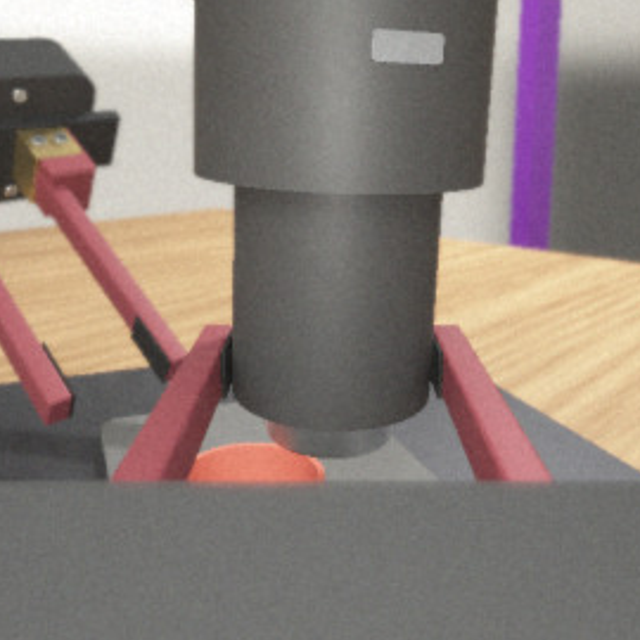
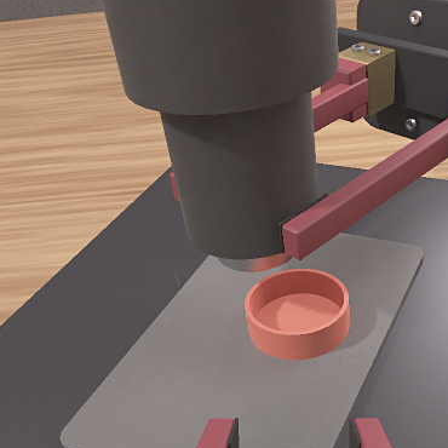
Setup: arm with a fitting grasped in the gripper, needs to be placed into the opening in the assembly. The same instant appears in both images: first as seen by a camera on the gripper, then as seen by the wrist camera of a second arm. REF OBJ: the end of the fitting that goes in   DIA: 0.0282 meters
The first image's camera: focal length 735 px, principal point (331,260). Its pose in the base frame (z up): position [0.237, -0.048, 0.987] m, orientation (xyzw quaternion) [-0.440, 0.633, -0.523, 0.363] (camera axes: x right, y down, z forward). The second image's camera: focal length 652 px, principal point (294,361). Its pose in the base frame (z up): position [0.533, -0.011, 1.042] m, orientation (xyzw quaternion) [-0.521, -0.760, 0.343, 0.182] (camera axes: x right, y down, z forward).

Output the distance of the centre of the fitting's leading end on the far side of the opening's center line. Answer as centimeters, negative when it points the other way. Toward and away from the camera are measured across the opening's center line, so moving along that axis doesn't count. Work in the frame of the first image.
-0.26
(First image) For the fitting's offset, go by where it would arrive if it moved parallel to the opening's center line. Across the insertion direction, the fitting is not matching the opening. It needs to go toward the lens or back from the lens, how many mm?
Back from the lens, 2.6 mm.
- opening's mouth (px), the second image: (296,299)
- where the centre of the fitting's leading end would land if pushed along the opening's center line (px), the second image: (261,277)
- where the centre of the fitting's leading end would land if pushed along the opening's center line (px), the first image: (329,478)
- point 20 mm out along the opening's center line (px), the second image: (291,248)
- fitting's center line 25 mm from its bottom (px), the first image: (333,320)
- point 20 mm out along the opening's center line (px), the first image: (247,390)
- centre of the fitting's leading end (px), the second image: (257,248)
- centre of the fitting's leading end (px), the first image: (329,429)
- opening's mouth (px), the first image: (249,475)
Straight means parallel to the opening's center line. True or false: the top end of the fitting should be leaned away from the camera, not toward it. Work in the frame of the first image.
True
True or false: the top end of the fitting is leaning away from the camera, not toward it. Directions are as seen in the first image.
False
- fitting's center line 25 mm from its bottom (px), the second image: (246,177)
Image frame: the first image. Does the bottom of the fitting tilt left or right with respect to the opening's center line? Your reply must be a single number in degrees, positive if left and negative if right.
1.9
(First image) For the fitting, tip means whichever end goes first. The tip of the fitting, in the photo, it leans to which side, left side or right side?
left
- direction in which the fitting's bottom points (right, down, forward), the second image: [0.09, 0.74, 0.67]
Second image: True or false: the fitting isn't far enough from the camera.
False
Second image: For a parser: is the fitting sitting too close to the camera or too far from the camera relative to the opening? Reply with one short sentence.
It is too far from the camera.
